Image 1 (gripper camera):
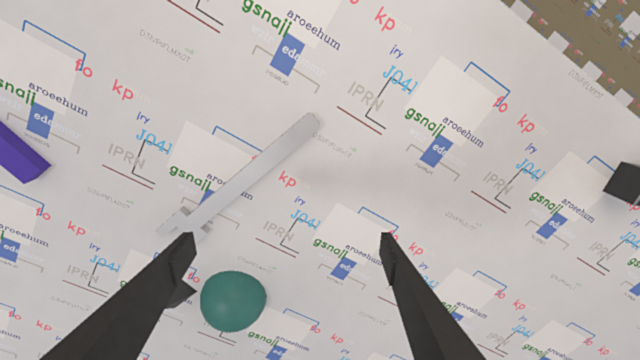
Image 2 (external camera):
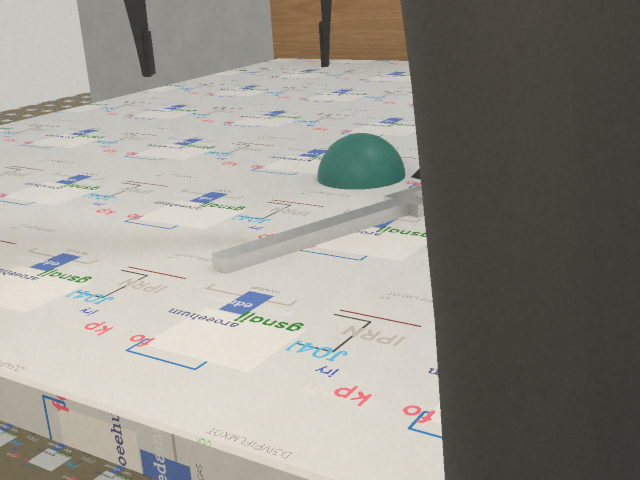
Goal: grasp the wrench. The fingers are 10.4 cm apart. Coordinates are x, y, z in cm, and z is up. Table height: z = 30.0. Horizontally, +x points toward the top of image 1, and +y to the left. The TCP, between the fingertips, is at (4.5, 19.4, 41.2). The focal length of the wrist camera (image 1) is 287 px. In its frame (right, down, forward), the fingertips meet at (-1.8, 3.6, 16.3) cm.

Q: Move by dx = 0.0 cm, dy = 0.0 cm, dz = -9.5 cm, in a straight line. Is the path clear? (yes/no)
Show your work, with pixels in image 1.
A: Path of the gripper's tip: (288, 242) to (297, 178)
Height above the table: 11.2 cm to 1.7 cm
Nothing is in the way.
Answer: yes
